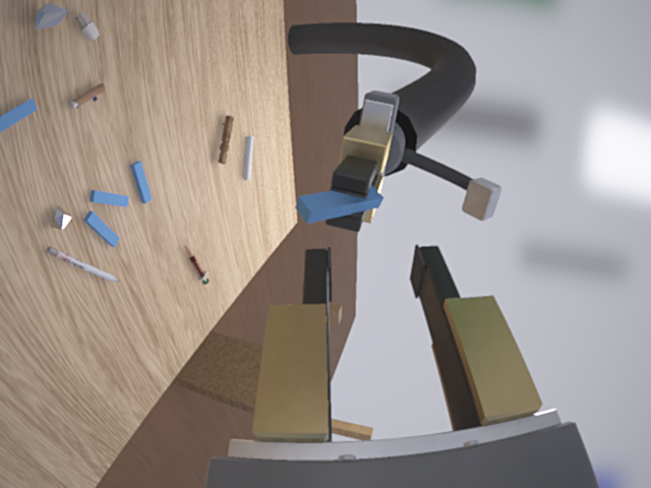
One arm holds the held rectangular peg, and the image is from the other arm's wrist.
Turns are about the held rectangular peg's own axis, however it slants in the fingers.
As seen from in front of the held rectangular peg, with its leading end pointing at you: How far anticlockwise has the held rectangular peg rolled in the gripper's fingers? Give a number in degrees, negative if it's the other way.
-16
